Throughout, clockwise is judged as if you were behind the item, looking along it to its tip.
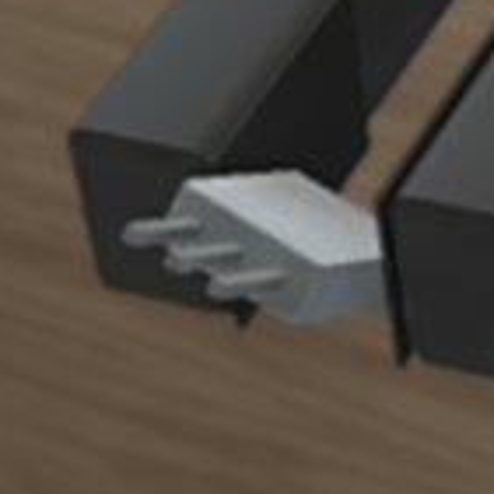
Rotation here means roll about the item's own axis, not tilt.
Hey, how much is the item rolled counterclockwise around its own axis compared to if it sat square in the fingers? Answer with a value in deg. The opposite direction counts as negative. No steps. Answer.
+17.7
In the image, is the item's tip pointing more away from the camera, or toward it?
Toward
